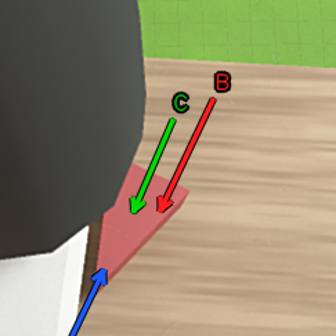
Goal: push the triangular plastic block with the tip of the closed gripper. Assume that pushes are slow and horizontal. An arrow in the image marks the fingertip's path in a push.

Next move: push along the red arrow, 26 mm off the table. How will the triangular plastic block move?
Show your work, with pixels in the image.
The push goes from [213, 99] to [160, 210].
In the image, it goes mostly down.
The center of mass is at [129, 218].
The push's line passes right of the center of mass.
Pushing down, right of the center of mass, turns it clockwise.
Answer: It slides, and turns clockwise by about 15° (seen from above).
